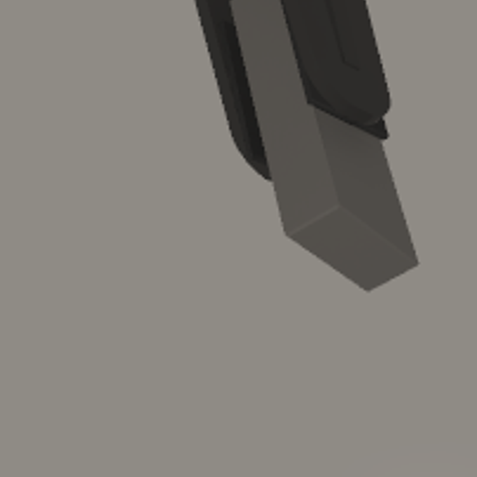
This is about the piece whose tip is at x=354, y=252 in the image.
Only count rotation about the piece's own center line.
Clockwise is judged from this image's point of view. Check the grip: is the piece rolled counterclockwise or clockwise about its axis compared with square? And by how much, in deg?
Clockwise, 12.5 deg
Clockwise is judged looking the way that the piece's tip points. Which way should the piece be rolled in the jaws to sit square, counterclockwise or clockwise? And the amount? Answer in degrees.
Clockwise, 12.5 deg
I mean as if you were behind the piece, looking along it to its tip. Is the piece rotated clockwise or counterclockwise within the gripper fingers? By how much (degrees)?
Counterclockwise, 12.5 deg
